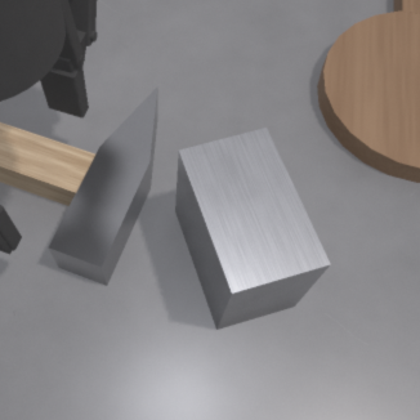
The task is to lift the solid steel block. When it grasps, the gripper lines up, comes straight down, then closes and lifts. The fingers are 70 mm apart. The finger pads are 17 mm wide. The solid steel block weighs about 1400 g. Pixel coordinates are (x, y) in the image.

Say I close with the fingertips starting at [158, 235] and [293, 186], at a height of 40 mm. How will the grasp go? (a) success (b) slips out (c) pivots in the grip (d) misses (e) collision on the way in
a
